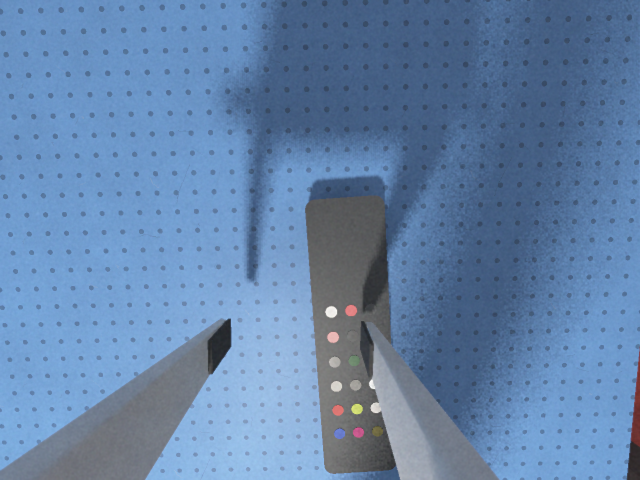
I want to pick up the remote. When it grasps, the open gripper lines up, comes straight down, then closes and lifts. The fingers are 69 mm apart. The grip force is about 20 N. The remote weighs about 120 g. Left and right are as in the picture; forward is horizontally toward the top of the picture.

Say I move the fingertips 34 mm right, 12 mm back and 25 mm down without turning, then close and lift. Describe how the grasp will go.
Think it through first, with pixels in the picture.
Open fingertips: (299, 332) and (407, 334)
Their height above the table: 12 mm
Way in: clear.
The fingers overlap it by 7 mm from their tips.
Width at the pads: 47 mm
Once gripped, the pads press on it about 5° from head-on.
Weight: about 120 g
Center of mass: (351, 334), 3 mm horizontally from the middle of where it's gripped
The pads can hold that.
Answer: It's held firmly, and lifts cleanly.

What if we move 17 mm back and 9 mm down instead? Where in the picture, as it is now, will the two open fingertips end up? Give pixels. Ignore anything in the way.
(238, 353) and (357, 355)

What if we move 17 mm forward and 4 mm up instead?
(228, 304) and (362, 306)
